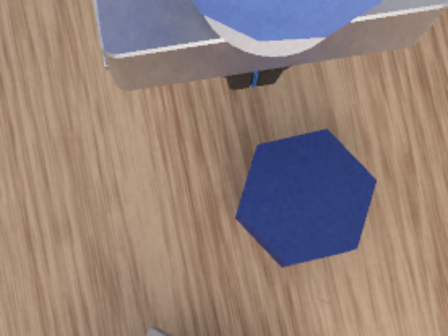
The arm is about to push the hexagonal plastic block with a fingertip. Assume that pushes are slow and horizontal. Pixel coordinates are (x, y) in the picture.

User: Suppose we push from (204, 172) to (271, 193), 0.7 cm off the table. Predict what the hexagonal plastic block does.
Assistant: It slides along with almost no turn.
